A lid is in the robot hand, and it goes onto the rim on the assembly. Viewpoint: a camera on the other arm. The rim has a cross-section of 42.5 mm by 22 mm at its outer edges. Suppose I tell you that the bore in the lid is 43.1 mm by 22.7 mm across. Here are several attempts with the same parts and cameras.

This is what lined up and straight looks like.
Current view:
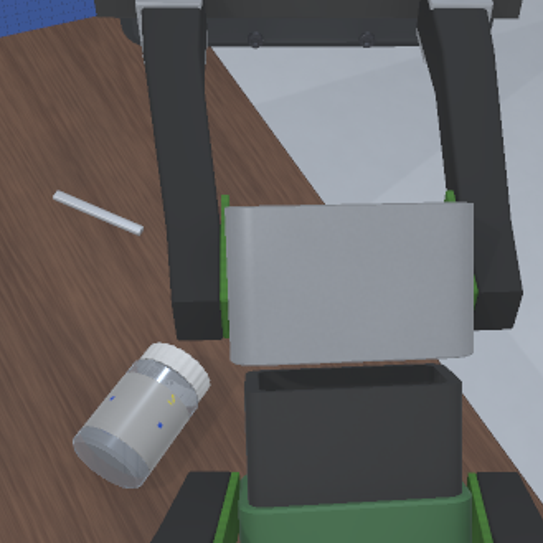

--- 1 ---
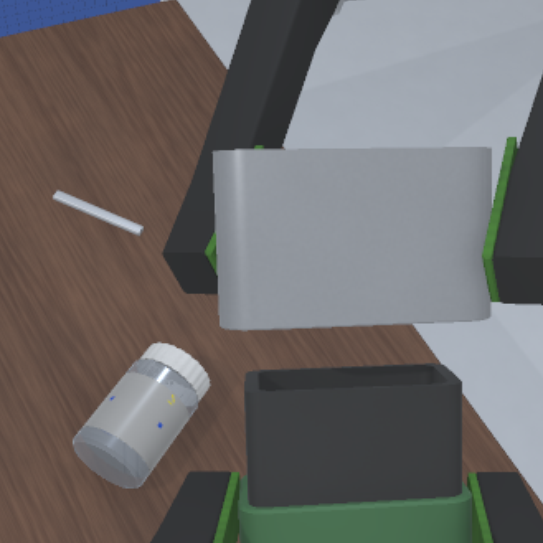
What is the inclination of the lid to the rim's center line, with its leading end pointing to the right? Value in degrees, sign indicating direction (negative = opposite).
0
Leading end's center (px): (351, 315)
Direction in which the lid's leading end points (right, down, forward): [0.02, 0.99, 0.13]
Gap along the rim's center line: 14.9 mm

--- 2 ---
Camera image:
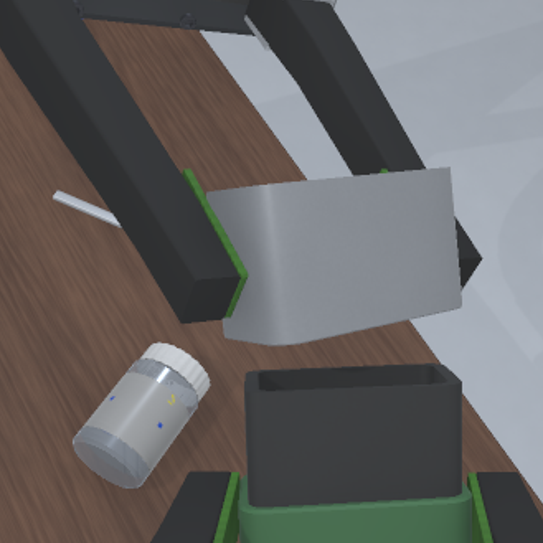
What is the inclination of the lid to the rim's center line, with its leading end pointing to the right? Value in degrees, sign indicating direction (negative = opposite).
+5
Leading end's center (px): (346, 321)
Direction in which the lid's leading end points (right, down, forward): [0.10, 0.98, 0.14]
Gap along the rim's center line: 10.8 mm

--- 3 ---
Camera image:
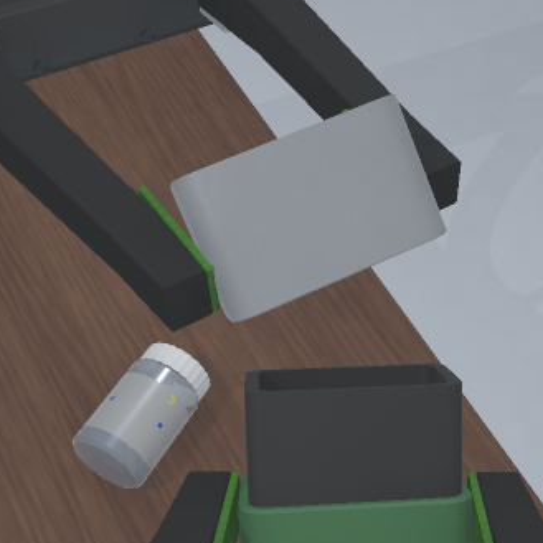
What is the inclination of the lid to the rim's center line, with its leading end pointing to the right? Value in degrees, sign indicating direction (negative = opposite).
+21
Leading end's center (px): (333, 274)
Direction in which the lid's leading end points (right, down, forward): [0.37, 0.91, 0.16]
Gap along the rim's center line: 20.3 mm

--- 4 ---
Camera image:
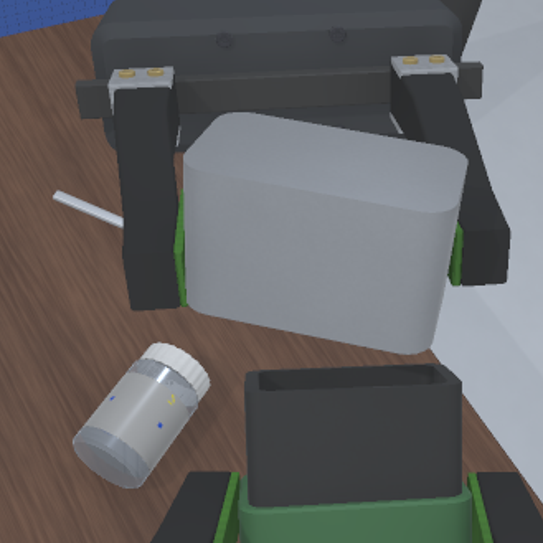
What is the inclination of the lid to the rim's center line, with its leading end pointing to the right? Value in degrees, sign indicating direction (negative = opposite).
-6
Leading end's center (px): (318, 295)
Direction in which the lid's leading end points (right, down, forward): [-0.10, 0.81, 0.57]
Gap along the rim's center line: 17.4 mm

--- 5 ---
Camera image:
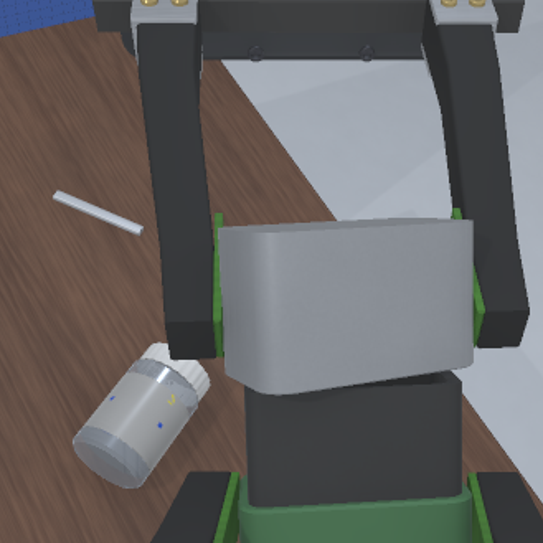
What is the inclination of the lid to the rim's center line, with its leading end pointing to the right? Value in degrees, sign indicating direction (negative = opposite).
0
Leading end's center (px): (350, 368)
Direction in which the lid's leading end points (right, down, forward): [0.03, 0.99, 0.15]
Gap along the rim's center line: 1.8 mm

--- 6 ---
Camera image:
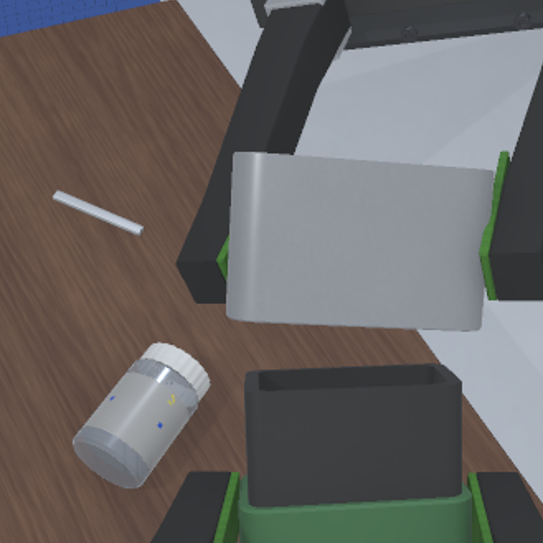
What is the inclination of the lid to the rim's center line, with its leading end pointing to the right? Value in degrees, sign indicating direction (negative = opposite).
-5
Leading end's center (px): (350, 316)
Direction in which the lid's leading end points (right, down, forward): [-0.07, 0.99, 0.13]
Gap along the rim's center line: 13.4 mm

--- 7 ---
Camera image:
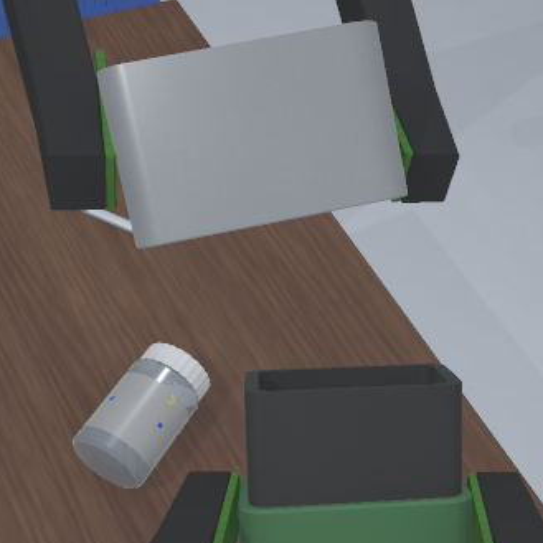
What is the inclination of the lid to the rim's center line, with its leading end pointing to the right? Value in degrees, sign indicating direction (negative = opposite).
+10
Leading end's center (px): (273, 221)
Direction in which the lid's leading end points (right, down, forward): [0.19, 0.97, 0.14]
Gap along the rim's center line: 32.2 mm
